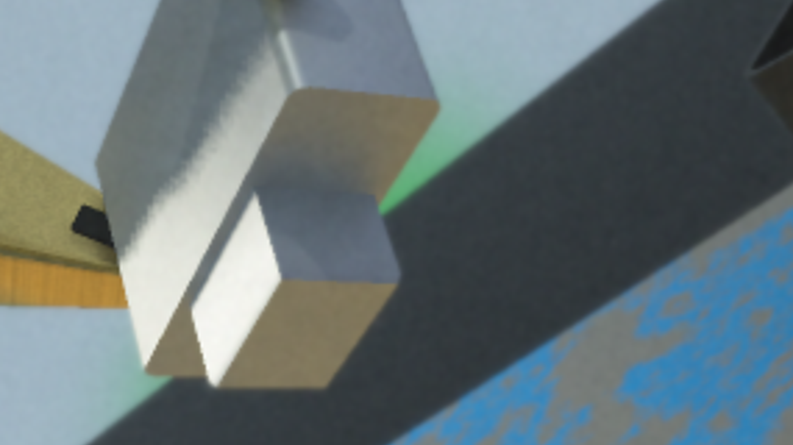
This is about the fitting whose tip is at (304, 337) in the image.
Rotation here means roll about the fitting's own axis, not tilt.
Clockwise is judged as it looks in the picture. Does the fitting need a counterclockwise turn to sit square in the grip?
yes

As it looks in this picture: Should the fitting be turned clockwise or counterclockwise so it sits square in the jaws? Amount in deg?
counterclockwise, 12°
